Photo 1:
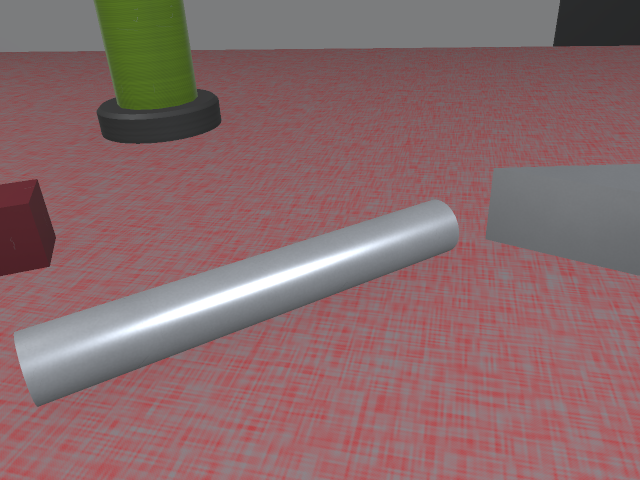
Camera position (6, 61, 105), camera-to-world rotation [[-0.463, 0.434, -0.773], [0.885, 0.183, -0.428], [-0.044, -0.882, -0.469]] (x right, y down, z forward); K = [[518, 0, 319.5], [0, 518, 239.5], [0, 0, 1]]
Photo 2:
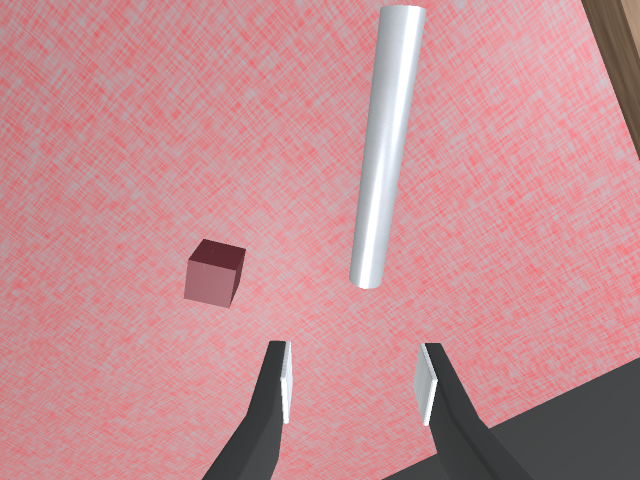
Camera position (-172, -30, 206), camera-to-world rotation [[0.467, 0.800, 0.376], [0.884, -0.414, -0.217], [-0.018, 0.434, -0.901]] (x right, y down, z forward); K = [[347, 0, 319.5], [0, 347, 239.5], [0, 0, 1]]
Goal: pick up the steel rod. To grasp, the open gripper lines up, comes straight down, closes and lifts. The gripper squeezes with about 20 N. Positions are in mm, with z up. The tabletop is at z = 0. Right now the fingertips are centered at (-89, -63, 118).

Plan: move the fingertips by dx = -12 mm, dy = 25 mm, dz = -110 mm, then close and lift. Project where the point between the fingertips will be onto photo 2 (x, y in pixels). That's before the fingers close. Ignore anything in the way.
(370, 196)

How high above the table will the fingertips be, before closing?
8 mm

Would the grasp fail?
No
